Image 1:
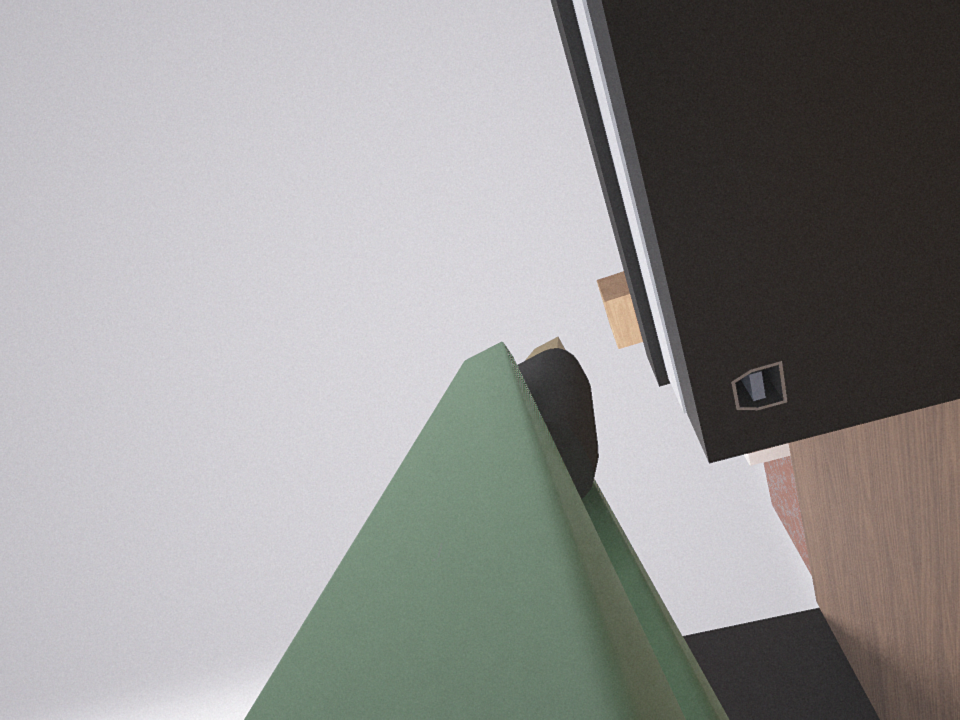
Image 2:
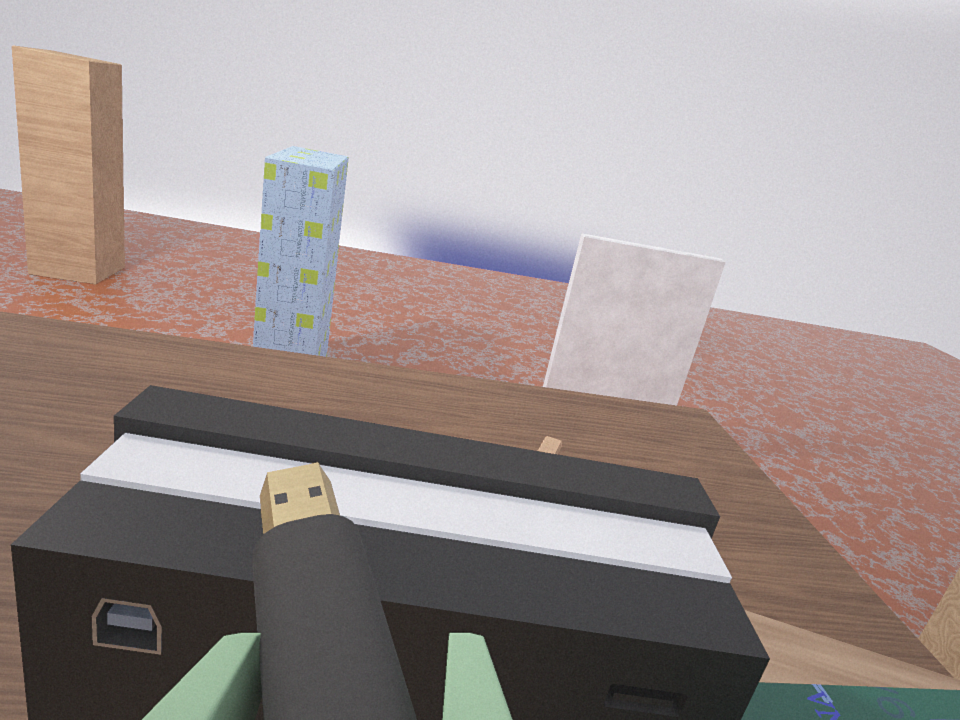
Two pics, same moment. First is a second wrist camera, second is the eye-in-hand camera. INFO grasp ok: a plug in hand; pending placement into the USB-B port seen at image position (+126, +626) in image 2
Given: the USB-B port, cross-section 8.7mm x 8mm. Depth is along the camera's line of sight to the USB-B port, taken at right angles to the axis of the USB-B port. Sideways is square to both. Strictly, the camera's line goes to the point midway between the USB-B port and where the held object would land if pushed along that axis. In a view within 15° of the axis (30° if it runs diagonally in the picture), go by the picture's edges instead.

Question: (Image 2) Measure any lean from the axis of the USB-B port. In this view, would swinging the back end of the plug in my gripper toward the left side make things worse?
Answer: No
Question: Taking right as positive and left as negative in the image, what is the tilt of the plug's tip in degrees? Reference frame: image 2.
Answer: -19°
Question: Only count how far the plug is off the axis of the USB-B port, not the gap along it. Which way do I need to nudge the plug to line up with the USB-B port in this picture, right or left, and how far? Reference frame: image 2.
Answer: Left, 9.5 mm
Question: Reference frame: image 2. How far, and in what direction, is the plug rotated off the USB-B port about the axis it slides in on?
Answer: 11 degrees counterclockwise
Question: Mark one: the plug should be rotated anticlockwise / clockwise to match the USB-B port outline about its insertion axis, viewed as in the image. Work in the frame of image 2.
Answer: clockwise
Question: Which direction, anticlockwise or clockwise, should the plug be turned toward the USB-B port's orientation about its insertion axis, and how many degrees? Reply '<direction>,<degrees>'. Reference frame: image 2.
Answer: clockwise,11
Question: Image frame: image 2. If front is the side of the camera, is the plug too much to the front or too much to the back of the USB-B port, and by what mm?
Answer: Too much to the front, 40.7 mm.
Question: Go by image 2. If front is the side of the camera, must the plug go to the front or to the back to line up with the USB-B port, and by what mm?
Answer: To the back, 40.7 mm.
